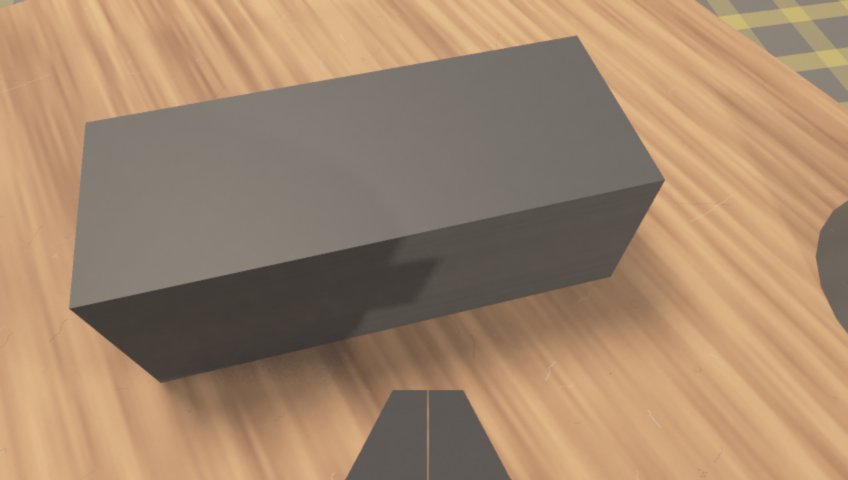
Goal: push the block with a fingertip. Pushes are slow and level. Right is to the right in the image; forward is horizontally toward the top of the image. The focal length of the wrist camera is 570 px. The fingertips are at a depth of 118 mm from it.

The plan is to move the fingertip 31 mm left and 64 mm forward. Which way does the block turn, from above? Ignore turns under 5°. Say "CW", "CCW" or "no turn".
CW

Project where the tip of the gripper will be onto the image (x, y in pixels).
(312, 178)

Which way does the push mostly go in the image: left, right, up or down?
up

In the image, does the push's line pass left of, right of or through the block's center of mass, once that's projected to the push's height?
Left of it
